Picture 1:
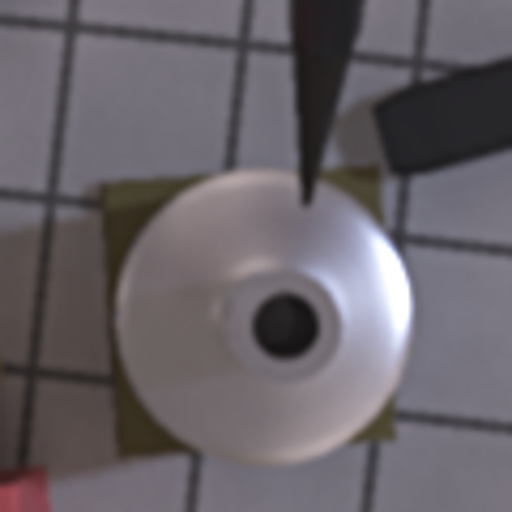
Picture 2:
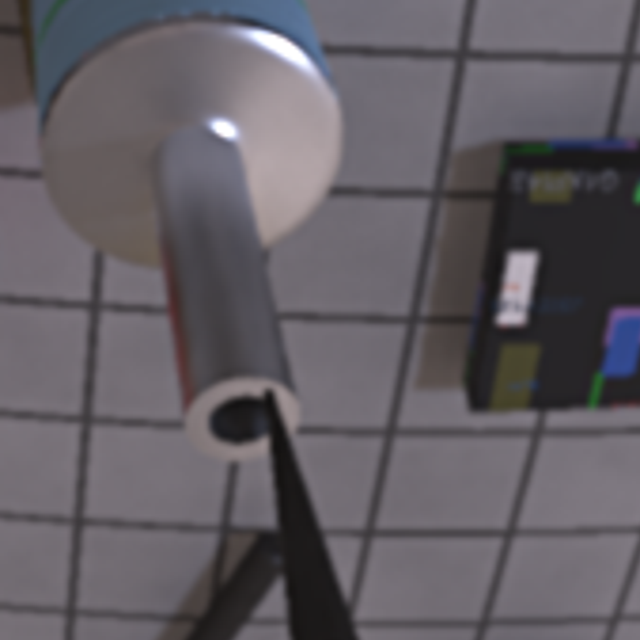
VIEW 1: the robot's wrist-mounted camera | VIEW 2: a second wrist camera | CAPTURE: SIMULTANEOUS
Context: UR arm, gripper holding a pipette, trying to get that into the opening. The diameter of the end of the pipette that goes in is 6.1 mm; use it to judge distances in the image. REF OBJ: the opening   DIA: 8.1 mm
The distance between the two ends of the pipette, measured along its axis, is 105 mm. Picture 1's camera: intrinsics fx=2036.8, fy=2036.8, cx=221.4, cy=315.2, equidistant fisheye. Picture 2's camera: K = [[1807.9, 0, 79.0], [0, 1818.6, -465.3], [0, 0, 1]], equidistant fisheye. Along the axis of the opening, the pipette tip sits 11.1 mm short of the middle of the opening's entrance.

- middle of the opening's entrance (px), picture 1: [285, 326]
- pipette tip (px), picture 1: [306, 202]
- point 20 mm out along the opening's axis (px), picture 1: [296, 331]
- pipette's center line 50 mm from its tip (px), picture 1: [323, 35]
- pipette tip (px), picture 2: [269, 392]
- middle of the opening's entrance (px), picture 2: [242, 420]
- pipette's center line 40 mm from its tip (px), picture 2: [313, 593]
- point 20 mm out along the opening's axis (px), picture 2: [265, 542]
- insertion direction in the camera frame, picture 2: [-0.05, -0.26, 0.97]
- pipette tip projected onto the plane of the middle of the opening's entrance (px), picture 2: [255, 327]
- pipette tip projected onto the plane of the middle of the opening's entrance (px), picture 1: [299, 205]
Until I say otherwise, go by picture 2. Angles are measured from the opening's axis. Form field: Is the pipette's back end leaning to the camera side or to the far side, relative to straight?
The back end leans 15° to the camera side.
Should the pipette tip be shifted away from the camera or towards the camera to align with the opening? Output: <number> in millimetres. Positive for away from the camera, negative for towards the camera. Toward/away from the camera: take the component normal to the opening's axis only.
13.9
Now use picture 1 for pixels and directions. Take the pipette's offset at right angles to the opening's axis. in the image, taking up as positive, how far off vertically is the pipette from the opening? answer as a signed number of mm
+14.2 mm
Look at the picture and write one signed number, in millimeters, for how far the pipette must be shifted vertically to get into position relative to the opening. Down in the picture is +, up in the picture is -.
+14.2 mm
